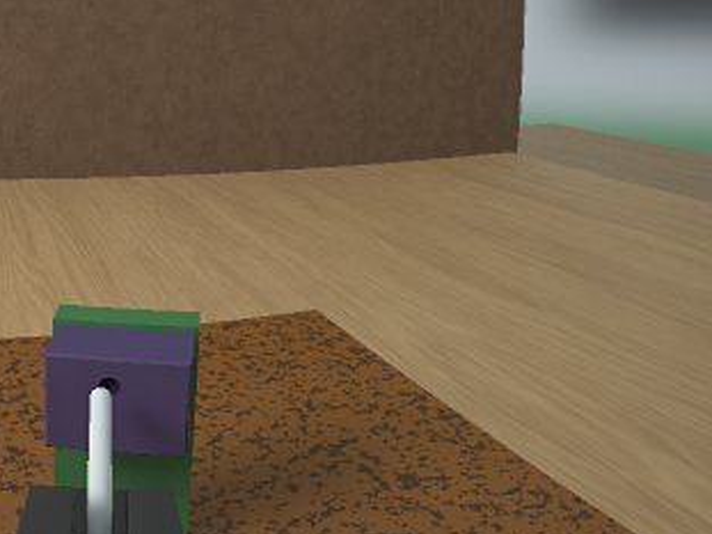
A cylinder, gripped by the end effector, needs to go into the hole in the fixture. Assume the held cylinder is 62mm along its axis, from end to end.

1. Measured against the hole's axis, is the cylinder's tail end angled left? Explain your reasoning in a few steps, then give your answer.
Tip at [100, 396]
50 mm back along its center line: [99, 525]
If it were straight, that would be at [65, 515]
The difference has a component of 36.1 px right
At about 5.43 px/mm, that's 36.1 / 5.43 = 6.6 mm
Its tail end leans asin(6.6 / 50) = 8° that way, so its tip points left
=> no
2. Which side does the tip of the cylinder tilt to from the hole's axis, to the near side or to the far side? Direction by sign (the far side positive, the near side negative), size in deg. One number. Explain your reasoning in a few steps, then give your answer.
Tip at [100, 396]
50 mm back along its center line: [99, 525]
If it were straight, that would be at [65, 515]
The difference has a component of 1.9 px to the far side
At about 4.01 px/mm, that's 1.9 / 4.01 = 0.5 mm
Its tail end leans asin(0.5 / 50) = 1° that way, so its tip points to the near side
=> -1
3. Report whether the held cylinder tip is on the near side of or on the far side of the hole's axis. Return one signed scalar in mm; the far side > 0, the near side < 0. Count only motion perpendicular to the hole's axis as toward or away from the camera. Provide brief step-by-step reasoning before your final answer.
Tip at [100, 396], hole at [109, 387]
Gap along the axis ≈ 7.3 mm
Pushed straight in, it lands at [104, 383]
Its miss has a component of 2.7 px to the near side
Scale that way ≈ 3.44 px/mm
Offset = 2.7 / 3.44 = 0.8 mm
=> -0.8
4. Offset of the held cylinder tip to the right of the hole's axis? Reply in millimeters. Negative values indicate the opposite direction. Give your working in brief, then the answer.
Tip at [100, 396], hole at [109, 387]
Gap along the axis ≈ 7.3 mm
Pushed straight in, it lands at [104, 383]
Its miss has a component of 6.2 px left
Scale that way ≈ 4.04 px/mm
Offset = 6.2 / 4.04 = 1.5 mm
=> -1.5
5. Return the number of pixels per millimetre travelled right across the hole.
4.0
